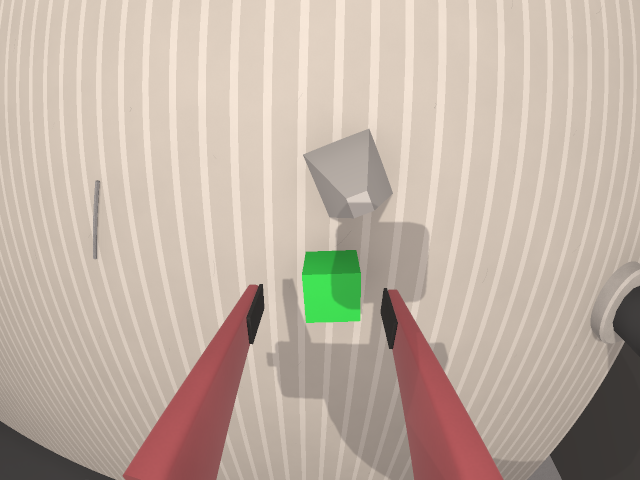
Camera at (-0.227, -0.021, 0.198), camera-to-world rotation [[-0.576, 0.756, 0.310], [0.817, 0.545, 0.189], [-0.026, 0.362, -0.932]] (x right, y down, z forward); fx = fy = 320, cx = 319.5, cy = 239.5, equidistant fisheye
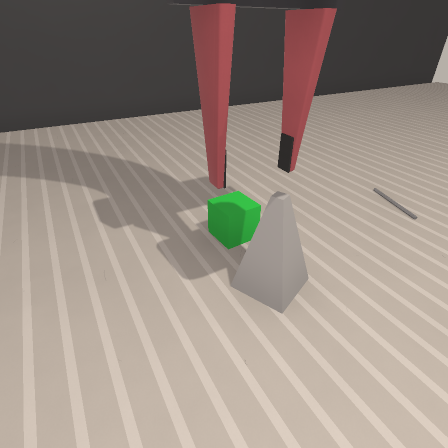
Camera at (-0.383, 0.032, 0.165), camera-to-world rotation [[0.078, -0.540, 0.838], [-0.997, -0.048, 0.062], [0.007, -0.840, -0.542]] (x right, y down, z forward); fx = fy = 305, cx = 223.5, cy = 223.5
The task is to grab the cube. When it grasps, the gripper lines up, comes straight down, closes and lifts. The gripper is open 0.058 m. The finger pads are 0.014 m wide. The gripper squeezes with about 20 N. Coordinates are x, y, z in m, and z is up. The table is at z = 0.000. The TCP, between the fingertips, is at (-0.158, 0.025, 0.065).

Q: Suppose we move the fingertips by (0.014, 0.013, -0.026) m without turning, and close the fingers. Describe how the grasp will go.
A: The fingers miss it, and close on air.

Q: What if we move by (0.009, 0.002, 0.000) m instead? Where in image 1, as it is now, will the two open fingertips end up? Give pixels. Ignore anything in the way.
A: (259, 309) and (374, 314)

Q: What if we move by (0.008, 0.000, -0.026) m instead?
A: (265, 282) and (366, 285)

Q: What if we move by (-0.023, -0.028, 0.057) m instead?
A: (188, 292) and (388, 302)

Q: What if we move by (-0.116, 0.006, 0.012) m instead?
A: (434, 101) and (552, 124)

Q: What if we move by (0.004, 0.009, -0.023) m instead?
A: (281, 289) and (383, 292)
